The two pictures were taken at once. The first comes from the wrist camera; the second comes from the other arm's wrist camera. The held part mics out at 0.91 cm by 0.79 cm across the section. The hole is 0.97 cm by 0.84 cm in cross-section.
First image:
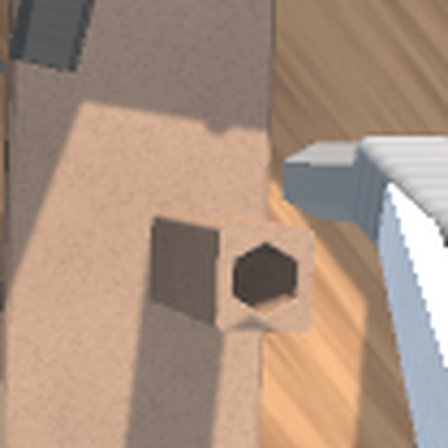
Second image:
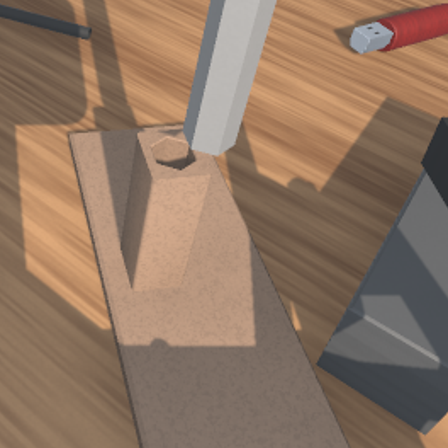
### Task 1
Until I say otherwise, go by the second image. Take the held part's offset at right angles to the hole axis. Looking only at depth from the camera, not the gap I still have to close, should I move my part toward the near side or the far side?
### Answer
Toward the far side.
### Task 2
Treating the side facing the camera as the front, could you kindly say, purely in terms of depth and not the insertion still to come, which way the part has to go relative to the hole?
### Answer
Toward the back
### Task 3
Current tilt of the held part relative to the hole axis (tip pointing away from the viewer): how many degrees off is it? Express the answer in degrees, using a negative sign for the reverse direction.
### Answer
0
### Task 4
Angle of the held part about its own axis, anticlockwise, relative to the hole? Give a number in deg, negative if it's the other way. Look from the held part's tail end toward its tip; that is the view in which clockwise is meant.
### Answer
1
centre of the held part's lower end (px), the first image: (314, 180)
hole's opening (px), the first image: (265, 279)
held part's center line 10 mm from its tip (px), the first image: (344, 182)
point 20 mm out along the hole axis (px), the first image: (316, 294)
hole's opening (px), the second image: (173, 152)
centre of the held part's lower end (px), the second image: (208, 137)
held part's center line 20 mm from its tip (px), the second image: (232, 40)
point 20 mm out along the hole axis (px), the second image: (190, 74)
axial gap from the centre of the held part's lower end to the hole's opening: 16.6 mm
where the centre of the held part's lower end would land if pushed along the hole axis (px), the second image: (192, 202)
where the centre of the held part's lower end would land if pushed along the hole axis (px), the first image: (272, 177)
